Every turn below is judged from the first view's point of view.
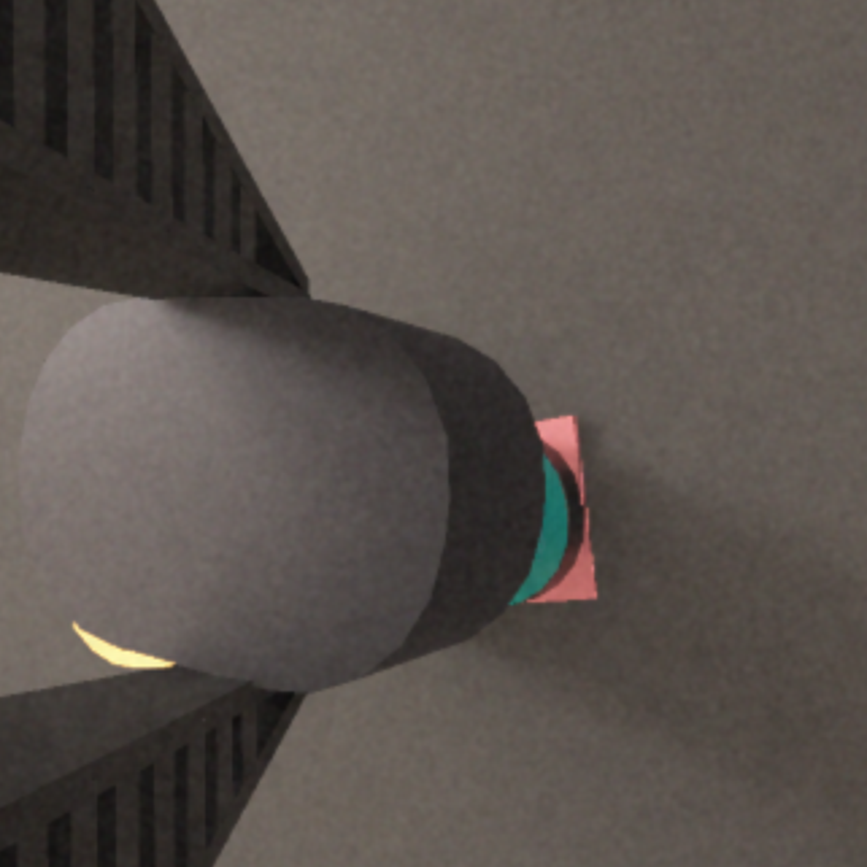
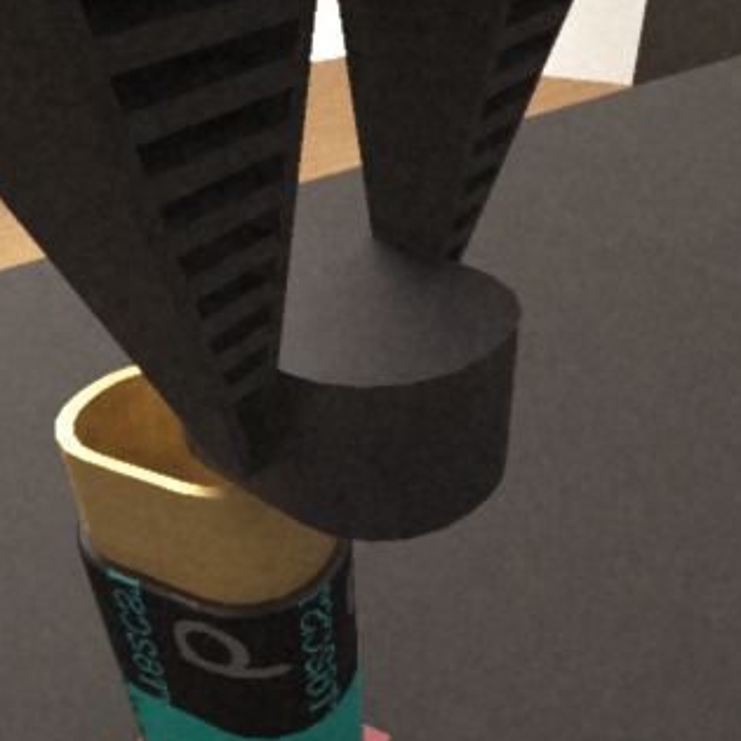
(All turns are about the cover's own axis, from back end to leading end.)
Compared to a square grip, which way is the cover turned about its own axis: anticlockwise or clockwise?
Clockwise

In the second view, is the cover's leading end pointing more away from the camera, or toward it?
Away

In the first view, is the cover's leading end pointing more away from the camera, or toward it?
Away

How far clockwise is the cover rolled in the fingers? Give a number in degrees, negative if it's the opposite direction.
+6
